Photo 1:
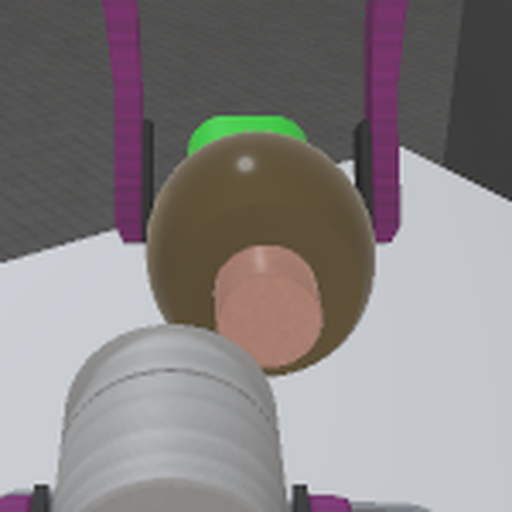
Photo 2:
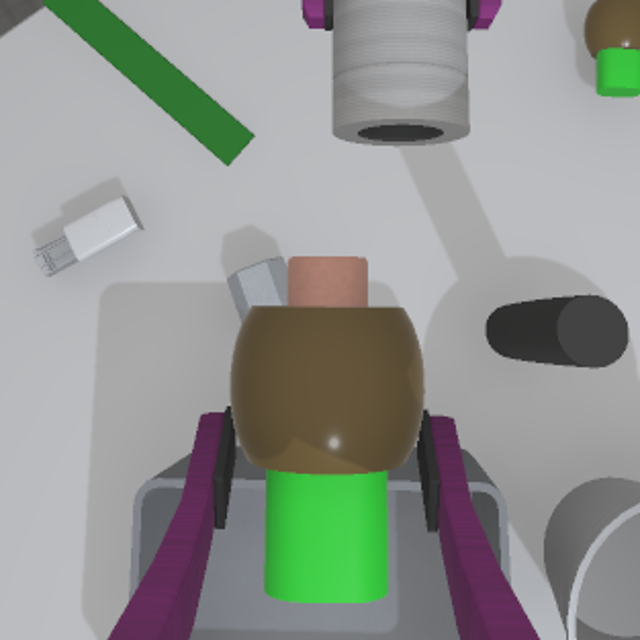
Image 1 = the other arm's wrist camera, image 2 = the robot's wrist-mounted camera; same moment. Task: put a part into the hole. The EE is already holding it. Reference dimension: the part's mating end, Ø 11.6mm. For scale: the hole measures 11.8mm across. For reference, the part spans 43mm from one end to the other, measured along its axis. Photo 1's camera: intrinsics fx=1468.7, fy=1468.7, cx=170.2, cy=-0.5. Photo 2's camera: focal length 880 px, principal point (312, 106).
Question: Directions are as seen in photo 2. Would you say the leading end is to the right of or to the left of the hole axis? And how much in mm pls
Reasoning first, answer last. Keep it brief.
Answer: Leading end at (327, 257), hole at (400, 133)
Gap along the axis ≈ 18.3 mm
Pushed straight in, it lands at (328, 133)
Its miss has a component of 71.7 px left
Scale that way ≈ 6.73 px/mm
Offset = 71.7 / 6.73 = 10.7 mm
So: Left, 10.7 mm
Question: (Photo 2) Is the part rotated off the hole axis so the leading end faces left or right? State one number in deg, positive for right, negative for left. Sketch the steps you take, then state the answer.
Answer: Leading end at (327, 257)
30 mm back along its center line: (326, 480)
If it were straight, that would be at (325, 481)
The difference has a component of 0.6 px right
At about 7.31 px/mm, that's 0.6 / 7.31 = 0.1 mm
Its tail end leans asin(0.1 / 30) = 0° that way
So: 0
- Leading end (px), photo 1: (269, 322)
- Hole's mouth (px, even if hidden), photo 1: (170, 418)
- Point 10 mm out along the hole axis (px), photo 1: (170, 362)
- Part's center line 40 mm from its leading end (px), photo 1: (249, 173)
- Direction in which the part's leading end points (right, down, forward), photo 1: [0.00, 0.29, -0.96]
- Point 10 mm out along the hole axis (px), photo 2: (401, 200)
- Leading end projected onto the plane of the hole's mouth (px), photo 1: (281, 419)
